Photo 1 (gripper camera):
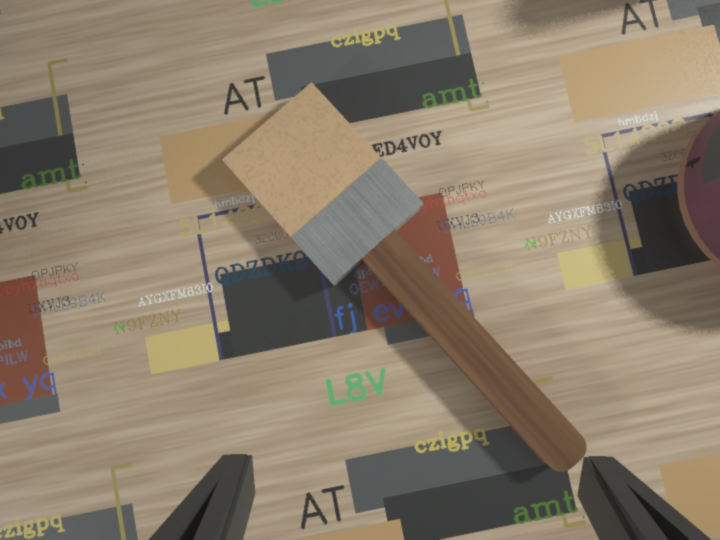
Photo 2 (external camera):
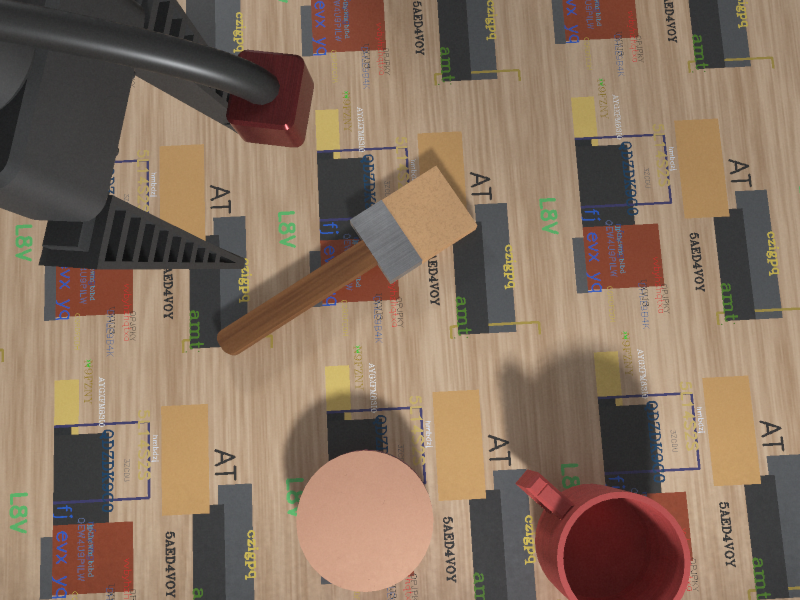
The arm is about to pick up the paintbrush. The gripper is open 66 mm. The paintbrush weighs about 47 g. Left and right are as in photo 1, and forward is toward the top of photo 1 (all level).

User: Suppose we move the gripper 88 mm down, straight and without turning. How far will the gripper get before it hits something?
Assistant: All the way

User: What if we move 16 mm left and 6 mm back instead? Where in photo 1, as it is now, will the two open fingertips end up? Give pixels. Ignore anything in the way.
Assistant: (175, 504) and (502, 506)
